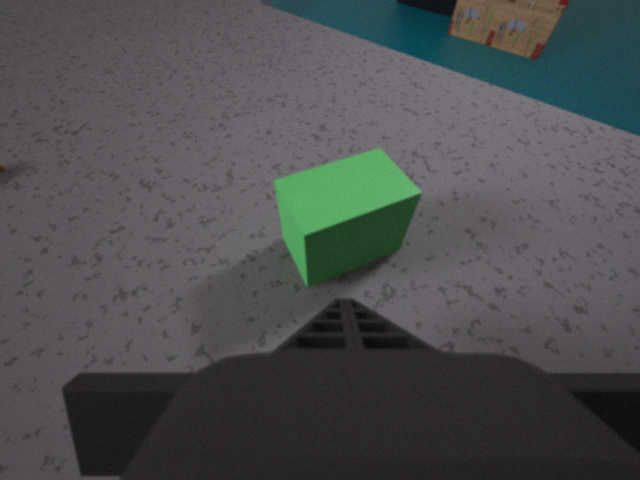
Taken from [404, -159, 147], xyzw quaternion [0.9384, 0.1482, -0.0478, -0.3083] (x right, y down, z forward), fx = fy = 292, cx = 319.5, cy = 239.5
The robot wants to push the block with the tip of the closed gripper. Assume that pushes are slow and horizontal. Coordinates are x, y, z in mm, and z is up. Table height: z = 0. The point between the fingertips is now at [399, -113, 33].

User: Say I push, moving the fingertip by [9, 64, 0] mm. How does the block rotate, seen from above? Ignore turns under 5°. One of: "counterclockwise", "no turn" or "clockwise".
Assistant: counterclockwise

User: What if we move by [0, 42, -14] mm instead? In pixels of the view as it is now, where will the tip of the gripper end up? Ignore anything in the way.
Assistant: [362, 254]

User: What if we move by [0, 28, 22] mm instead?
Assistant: [366, 231]

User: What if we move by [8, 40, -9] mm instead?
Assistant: [378, 256]

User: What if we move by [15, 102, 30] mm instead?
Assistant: [427, 122]

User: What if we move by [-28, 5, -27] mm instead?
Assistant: [290, 311]

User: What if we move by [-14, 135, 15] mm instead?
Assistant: [379, 108]
